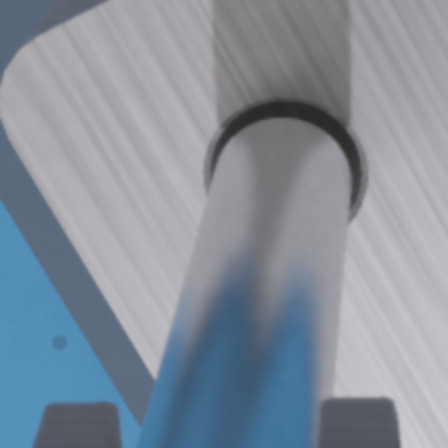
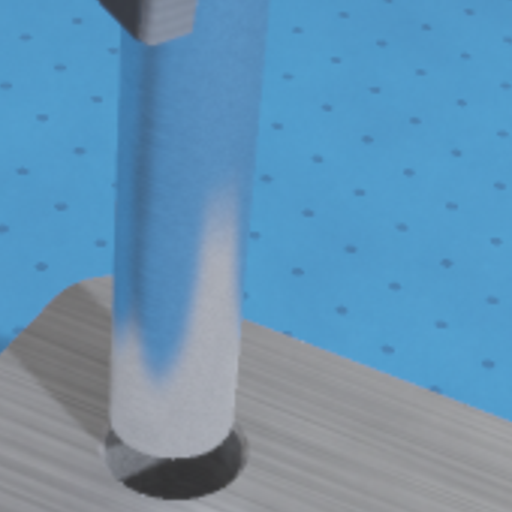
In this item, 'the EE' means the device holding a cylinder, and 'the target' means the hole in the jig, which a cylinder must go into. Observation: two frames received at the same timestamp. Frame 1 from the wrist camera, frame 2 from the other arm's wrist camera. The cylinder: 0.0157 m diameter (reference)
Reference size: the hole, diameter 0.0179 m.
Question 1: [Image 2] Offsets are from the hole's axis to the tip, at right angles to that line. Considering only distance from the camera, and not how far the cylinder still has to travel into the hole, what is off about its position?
It is too far from the camera
